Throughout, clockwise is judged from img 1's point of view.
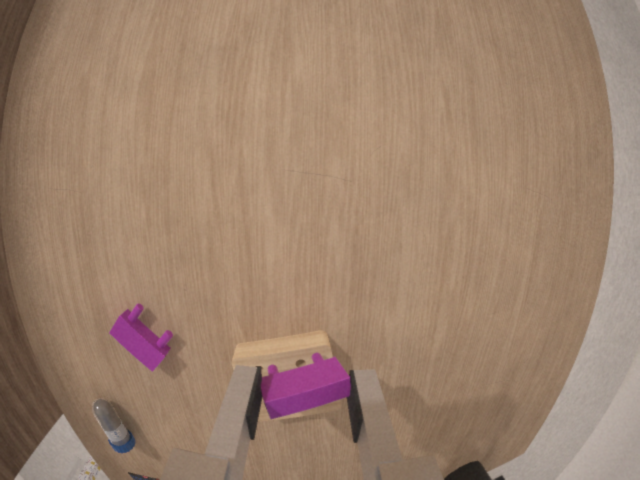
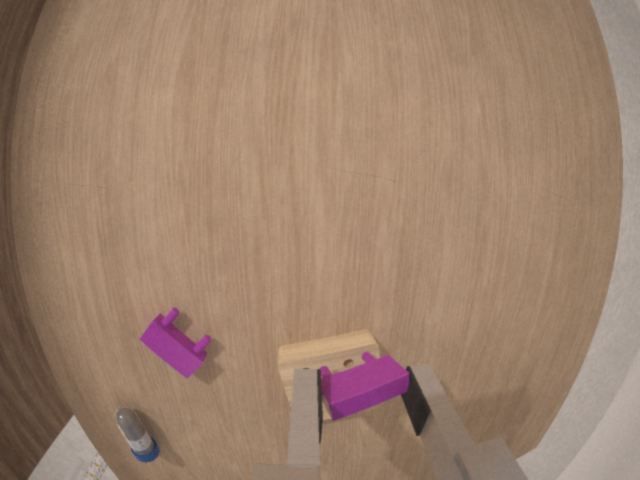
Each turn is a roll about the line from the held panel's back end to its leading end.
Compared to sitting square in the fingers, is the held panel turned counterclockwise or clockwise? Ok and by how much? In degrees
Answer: Counterclockwise, 13°
